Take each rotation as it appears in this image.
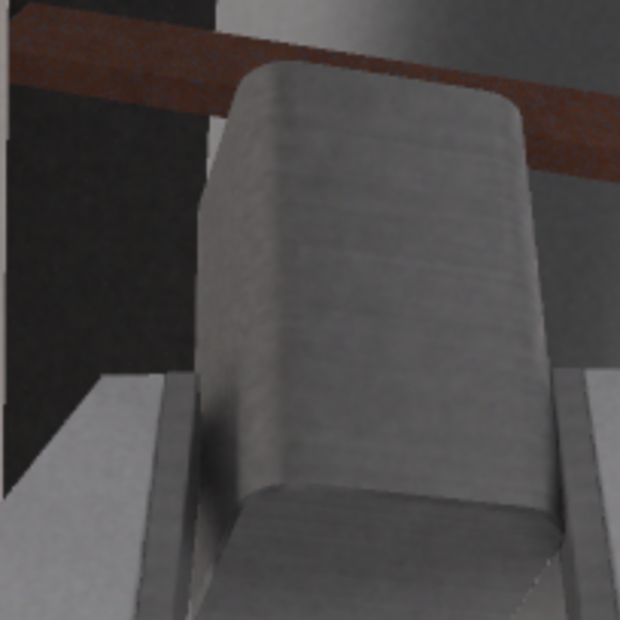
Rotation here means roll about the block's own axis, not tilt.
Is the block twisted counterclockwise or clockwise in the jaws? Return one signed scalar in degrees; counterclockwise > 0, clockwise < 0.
-16
